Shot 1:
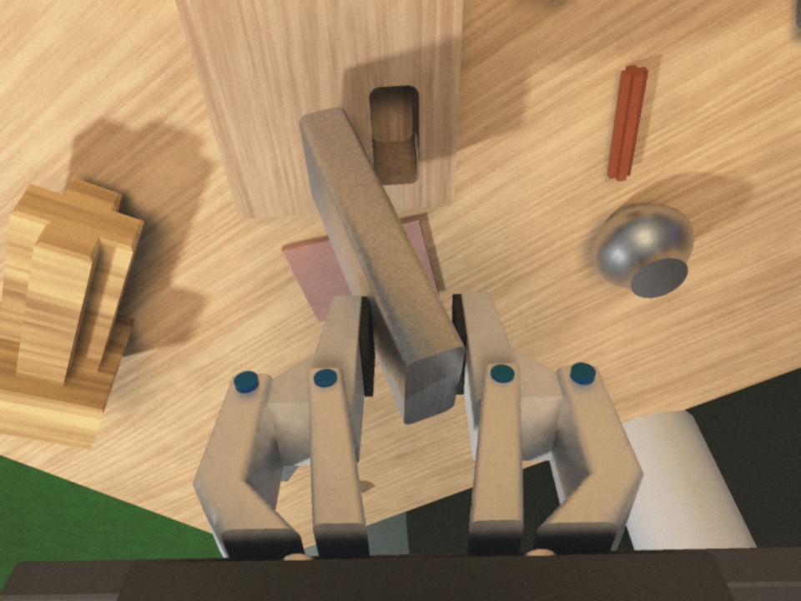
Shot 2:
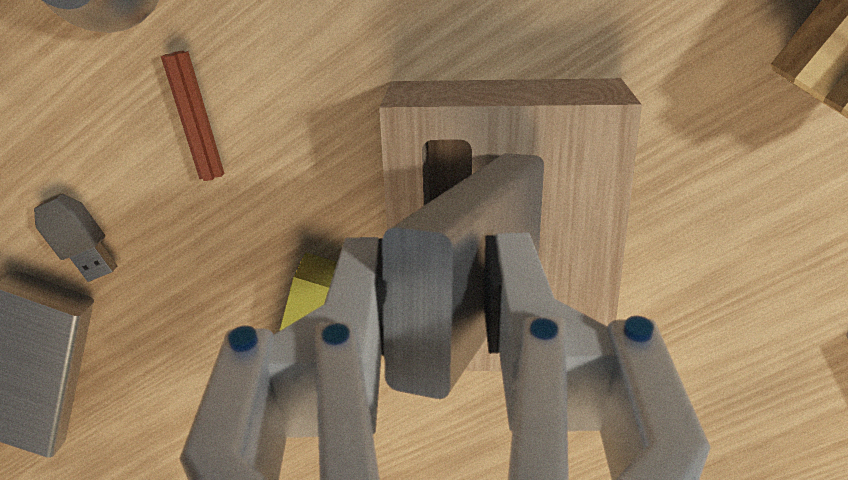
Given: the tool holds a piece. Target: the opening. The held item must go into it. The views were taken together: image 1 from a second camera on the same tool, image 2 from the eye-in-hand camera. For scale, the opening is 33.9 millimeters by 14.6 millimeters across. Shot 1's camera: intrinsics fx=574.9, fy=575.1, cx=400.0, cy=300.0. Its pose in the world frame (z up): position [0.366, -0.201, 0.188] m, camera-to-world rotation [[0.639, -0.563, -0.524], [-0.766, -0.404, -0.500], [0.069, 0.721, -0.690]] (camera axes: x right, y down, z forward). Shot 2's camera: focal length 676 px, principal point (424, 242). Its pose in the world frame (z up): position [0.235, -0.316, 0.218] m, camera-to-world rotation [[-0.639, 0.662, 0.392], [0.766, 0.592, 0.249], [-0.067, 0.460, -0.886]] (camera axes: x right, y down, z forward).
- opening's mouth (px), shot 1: (395, 138)
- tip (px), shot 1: (327, 156)
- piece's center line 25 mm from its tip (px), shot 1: (354, 215)
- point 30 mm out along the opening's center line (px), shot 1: (402, 196)
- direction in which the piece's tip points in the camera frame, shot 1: [-0.36, -0.78, 0.52]
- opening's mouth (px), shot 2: (447, 193)
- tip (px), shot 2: (518, 210)
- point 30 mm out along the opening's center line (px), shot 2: (443, 238)
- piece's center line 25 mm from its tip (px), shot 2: (495, 234)
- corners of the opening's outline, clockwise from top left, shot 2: (421, 139), (471, 139), (471, 243), (424, 243)
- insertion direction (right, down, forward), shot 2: [0.07, -0.46, 0.89]
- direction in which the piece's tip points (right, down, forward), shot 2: [0.35, -0.28, 0.89]
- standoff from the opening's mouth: 9.5 mm
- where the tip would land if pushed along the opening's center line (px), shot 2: (516, 197)
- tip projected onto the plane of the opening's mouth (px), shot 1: (328, 139)

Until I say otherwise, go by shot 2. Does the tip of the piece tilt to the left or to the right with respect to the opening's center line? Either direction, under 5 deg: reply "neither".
right

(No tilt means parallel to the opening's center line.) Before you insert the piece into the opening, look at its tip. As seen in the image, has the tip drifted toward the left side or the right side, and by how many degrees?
The right side, 16.4 degrees

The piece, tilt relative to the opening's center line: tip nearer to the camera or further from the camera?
further

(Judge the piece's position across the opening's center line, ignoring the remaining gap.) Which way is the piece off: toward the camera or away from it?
Away from the camera, 1.8 mm.

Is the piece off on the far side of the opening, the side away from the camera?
Yes

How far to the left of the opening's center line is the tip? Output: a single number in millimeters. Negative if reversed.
-20.7

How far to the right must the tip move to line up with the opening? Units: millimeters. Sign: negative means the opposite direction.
-20.7

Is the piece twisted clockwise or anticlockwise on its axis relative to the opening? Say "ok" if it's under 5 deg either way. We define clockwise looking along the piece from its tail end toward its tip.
ok

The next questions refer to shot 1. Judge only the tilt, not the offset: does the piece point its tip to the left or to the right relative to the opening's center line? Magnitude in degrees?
17.0 deg left

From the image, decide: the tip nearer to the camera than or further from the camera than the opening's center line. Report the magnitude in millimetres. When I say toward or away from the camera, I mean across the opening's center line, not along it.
0.4 mm nearer
